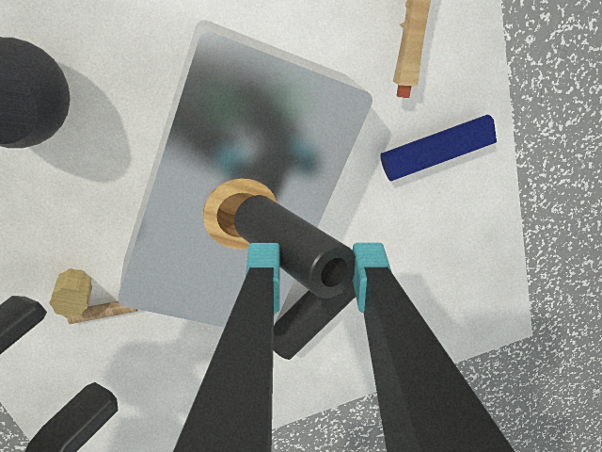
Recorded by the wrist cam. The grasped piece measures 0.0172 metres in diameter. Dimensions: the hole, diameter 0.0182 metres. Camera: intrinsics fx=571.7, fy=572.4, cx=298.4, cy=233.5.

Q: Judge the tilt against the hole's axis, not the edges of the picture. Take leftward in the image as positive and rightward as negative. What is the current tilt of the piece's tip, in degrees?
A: 21°

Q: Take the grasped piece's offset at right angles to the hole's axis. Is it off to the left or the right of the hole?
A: right

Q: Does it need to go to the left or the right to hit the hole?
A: left

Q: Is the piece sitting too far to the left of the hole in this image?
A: No
